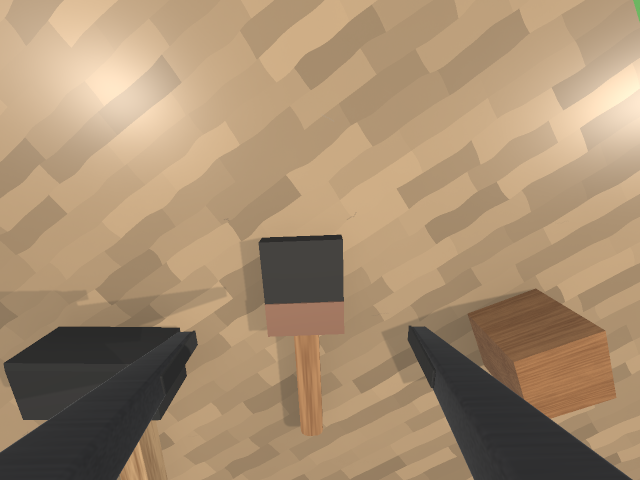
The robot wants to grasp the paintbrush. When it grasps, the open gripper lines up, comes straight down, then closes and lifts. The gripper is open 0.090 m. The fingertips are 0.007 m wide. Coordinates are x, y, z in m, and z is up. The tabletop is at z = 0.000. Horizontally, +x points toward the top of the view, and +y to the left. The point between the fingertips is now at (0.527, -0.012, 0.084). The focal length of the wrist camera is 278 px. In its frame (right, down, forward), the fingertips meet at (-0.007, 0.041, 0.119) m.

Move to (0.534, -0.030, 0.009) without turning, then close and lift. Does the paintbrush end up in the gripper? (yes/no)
no

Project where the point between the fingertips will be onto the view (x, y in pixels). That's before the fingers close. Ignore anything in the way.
(335, 258)

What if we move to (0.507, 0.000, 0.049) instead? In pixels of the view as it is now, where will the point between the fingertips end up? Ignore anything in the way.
(284, 328)

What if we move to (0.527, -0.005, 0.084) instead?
(284, 335)

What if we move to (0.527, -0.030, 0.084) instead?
(343, 334)
